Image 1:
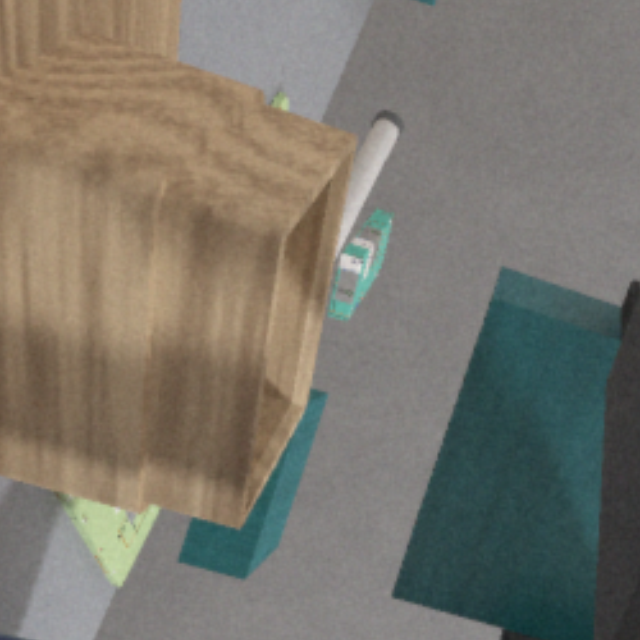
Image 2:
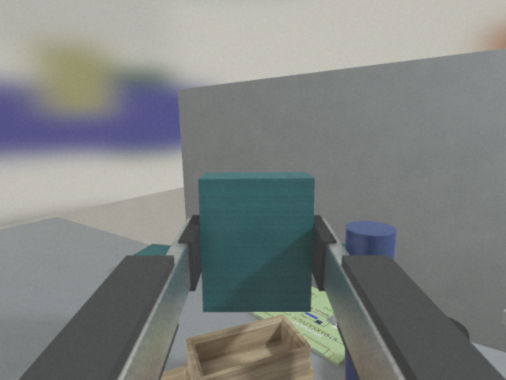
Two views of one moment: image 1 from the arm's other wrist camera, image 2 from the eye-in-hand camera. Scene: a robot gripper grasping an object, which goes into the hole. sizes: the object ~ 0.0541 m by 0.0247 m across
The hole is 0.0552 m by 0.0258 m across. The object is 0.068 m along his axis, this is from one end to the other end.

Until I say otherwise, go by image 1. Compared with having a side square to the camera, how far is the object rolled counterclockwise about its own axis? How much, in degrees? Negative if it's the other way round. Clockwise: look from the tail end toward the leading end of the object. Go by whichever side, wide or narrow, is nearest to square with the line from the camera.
22
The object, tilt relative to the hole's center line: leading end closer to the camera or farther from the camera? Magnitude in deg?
Closer, 1°
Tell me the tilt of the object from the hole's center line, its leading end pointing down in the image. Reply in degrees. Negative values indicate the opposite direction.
-1
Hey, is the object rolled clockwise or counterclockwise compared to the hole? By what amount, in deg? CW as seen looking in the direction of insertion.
Clockwise, 21°
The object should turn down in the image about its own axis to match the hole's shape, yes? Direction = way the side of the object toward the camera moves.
Yes
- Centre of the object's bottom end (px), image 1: (448, 425)
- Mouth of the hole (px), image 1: (296, 337)
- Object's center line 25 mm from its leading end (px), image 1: (585, 468)
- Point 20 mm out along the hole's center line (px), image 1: (411, 372)
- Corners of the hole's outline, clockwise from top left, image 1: (346, 165), (301, 405), (250, 499), (290, 242)
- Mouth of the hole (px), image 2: (246, 343)
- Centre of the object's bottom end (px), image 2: (256, 299)
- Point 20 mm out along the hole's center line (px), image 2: (246, 311)
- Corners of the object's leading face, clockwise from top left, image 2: (209, 288), (303, 288), (310, 311), (203, 312)
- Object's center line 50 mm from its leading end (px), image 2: (256, 209)
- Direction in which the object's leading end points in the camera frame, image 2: [0.01, 0.98, 0.18]
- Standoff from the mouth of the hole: 28.8 mm
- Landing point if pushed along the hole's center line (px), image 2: (257, 346)
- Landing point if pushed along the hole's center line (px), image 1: (282, 375)
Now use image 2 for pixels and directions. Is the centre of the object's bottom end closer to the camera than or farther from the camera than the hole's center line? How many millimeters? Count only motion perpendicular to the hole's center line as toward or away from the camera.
Closer, 3.5 mm
